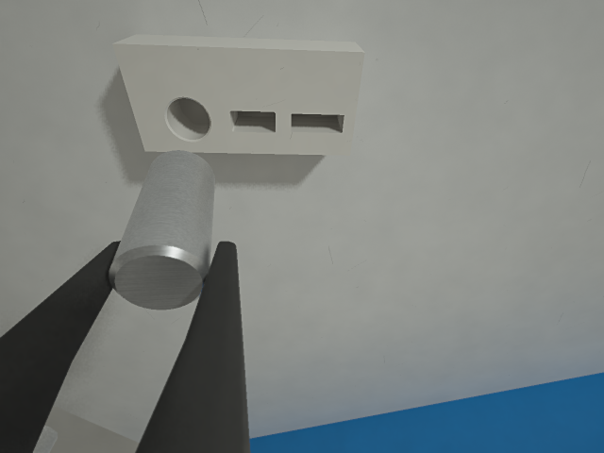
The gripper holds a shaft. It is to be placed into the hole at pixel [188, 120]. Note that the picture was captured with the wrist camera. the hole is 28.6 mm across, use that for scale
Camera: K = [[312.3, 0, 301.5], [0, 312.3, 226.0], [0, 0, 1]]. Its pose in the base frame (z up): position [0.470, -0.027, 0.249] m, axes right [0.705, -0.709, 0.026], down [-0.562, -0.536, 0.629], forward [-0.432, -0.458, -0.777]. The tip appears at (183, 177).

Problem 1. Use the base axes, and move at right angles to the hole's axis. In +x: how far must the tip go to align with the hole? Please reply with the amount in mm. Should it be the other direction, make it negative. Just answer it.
-18.5

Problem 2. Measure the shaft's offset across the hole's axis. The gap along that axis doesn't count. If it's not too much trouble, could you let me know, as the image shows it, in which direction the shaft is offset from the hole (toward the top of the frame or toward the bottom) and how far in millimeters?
Toward the top of the frame, 5.3 mm

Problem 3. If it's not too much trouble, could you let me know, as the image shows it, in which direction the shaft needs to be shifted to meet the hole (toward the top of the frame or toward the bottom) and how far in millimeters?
Toward the bottom of the frame, 5.3 mm

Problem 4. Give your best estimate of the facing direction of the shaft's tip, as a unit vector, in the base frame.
[-0.11, 0.11, -0.99]

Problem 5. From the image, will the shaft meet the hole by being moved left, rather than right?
Yes

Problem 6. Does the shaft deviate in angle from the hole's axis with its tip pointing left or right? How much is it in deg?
left, 9°

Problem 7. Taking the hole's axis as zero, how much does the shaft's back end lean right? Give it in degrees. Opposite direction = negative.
9

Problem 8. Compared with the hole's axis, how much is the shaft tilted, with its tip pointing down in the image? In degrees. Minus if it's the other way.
0

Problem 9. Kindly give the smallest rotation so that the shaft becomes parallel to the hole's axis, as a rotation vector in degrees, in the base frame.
[-7, -6, 0]

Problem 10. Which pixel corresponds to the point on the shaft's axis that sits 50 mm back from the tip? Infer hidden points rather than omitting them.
(167, 251)

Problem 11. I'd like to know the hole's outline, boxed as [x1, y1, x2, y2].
[166, 98, 209, 140]

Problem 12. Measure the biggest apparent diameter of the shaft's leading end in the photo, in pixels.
57 px

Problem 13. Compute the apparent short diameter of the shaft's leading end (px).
45 px

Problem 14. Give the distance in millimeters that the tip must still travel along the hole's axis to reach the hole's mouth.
85.6 mm

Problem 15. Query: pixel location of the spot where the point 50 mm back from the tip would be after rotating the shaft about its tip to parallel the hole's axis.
(142, 253)

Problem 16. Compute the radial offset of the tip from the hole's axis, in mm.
21.5 mm
